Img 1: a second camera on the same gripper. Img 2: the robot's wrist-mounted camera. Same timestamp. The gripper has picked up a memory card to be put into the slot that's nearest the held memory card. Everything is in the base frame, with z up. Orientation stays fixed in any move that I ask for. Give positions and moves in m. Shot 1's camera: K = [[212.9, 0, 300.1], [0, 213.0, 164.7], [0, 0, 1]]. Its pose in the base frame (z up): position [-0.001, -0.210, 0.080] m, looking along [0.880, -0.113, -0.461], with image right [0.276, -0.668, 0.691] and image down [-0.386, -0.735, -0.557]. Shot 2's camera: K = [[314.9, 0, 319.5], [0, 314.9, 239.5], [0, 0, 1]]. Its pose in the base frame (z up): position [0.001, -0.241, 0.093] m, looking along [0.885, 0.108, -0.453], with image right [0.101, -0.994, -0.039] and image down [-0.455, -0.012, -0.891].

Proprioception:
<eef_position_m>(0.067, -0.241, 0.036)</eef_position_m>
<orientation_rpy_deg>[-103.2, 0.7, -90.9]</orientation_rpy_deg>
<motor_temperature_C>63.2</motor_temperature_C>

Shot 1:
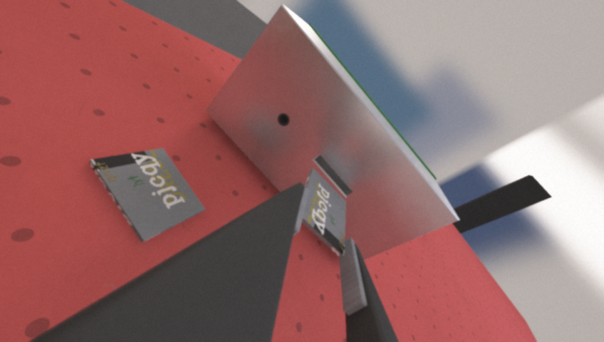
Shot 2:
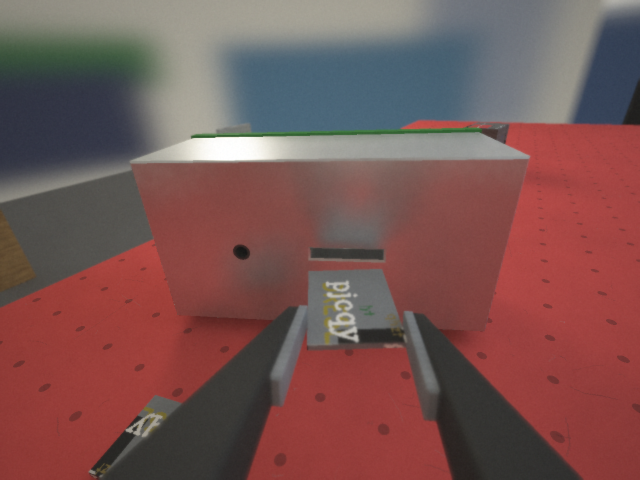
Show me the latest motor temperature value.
63.2 C
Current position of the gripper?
(0.067, -0.241, 0.036)
